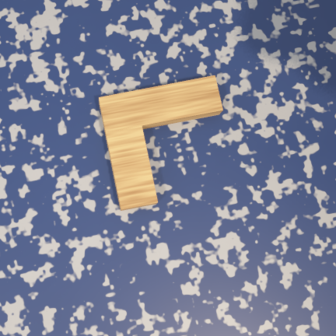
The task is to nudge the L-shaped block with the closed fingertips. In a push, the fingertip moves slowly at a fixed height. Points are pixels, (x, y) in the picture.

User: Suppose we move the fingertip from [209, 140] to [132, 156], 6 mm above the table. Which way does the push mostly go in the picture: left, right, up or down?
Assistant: left

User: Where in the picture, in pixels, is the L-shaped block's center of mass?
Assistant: [148, 130]

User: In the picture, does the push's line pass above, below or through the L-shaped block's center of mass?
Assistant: Below it

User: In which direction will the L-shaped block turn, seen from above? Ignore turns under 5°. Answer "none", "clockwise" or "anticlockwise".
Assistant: clockwise
